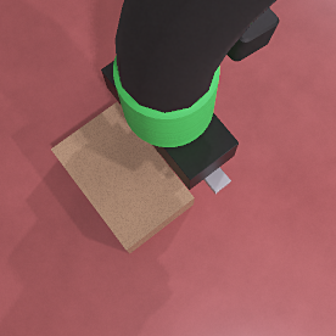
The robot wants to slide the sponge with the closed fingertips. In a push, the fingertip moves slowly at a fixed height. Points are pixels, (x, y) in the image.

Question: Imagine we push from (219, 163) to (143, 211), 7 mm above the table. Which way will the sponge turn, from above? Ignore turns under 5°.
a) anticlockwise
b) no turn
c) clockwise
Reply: c
